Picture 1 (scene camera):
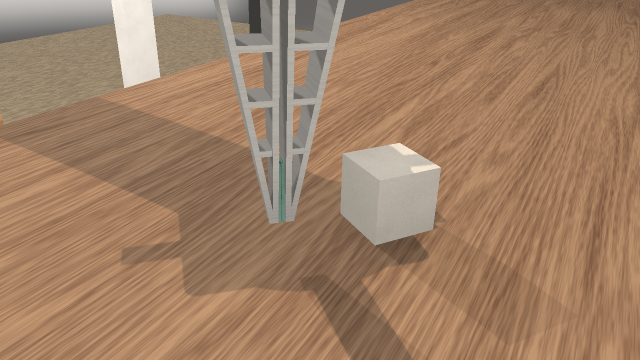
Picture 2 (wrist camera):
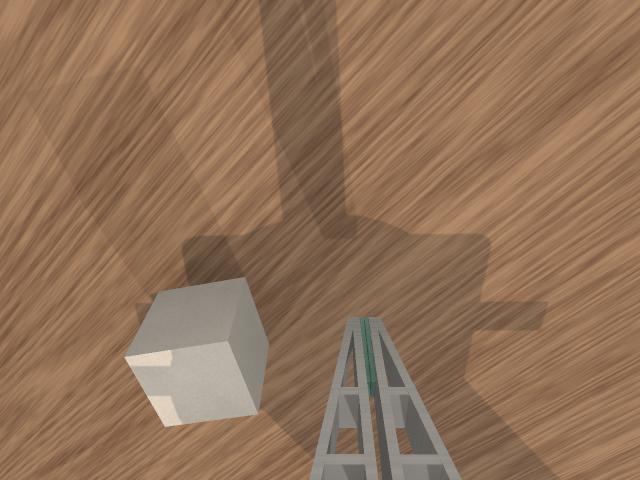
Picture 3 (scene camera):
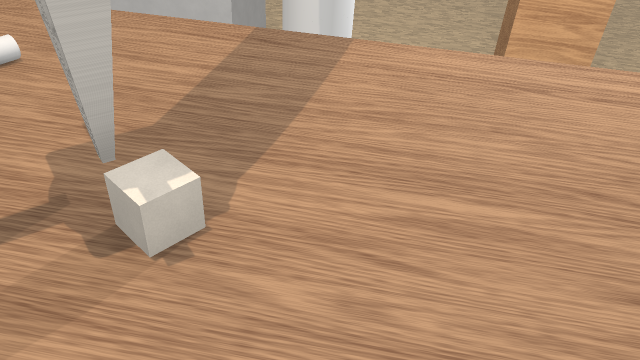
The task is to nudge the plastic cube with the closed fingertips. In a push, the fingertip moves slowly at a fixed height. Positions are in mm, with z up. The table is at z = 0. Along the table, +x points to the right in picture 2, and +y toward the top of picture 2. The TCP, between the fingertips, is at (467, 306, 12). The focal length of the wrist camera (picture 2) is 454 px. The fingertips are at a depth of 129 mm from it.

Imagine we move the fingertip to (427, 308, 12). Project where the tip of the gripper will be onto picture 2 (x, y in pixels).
(224, 318)

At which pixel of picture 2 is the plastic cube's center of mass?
(206, 349)

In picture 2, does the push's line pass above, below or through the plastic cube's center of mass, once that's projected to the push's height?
Above it

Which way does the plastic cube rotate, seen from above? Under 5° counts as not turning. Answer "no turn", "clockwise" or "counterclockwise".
counterclockwise

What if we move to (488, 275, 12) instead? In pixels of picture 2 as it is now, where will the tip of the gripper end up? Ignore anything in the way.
(426, 401)
